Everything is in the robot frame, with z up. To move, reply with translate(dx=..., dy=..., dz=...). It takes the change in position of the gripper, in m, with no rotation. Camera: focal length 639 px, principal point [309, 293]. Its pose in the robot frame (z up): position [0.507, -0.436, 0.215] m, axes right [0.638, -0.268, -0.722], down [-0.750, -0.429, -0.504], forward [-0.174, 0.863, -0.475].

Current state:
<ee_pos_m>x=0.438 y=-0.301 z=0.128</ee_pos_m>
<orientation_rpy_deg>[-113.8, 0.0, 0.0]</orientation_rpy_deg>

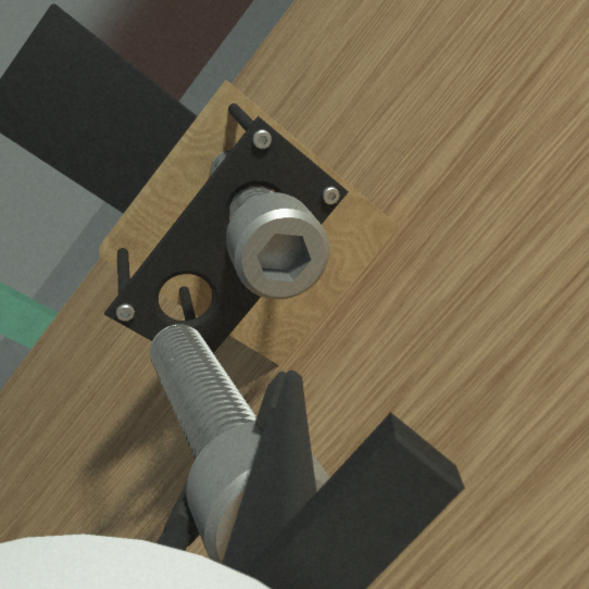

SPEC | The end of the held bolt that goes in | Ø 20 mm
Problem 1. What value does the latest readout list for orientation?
[-113.8, 0.0, 0.0]
